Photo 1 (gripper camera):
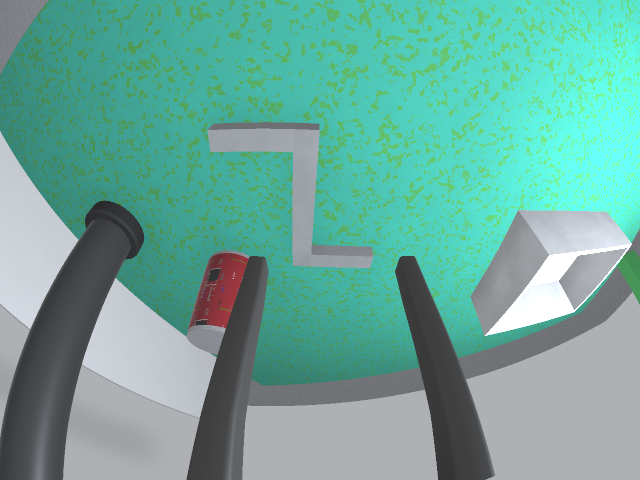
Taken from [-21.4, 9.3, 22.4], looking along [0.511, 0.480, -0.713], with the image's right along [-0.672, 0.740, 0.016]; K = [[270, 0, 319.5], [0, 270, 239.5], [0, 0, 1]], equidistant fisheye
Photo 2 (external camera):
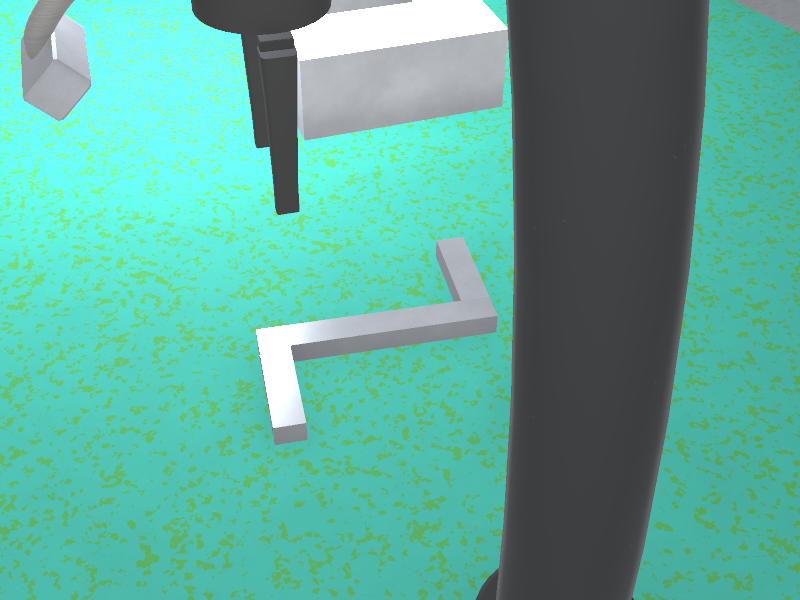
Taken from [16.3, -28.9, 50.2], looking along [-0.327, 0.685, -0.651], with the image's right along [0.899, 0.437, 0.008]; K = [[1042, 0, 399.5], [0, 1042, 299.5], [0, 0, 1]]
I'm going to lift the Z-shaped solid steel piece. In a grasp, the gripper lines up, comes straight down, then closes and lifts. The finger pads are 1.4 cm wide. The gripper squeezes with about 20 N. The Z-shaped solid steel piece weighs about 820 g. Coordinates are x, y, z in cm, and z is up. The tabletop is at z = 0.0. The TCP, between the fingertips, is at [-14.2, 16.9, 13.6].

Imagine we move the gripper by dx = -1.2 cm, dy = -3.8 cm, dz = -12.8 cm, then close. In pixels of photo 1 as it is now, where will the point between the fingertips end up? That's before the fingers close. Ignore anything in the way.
[300, 114]

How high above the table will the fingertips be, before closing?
0.8 cm

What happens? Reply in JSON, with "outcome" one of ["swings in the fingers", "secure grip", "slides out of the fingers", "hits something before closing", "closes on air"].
{"outcome": "closes on air"}
